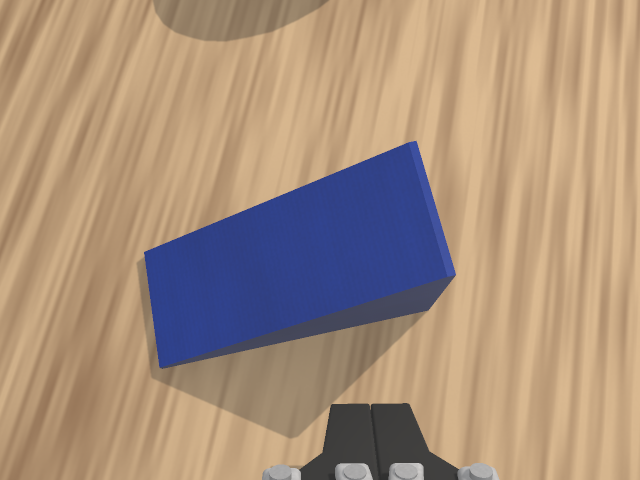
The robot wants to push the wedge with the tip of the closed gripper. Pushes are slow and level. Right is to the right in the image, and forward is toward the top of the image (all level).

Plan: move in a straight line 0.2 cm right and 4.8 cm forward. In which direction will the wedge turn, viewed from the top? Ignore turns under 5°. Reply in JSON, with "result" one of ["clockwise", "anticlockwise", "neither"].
{"result": "anticlockwise"}
